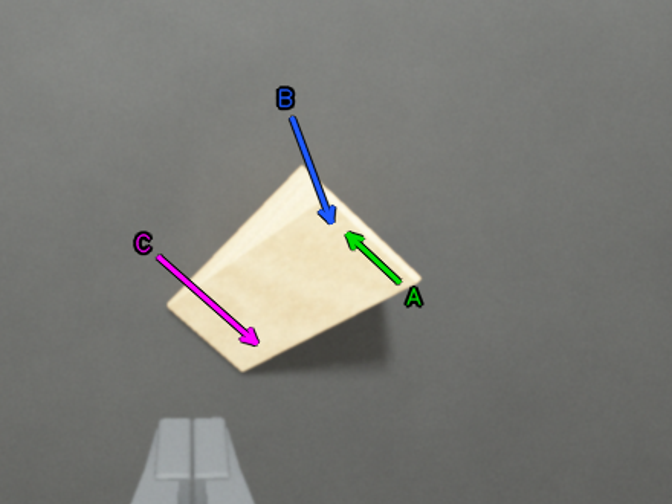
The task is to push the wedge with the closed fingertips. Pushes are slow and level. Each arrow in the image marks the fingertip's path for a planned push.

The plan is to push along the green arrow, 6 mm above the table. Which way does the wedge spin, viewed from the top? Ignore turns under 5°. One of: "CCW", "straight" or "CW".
CCW
